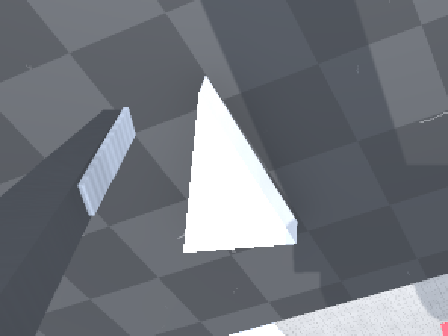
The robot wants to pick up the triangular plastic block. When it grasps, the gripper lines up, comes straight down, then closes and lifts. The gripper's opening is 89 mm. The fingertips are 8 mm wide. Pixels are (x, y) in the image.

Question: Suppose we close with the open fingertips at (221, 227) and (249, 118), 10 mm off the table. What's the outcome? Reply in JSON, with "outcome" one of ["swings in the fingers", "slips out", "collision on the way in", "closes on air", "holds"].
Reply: {"outcome": "collision on the way in"}
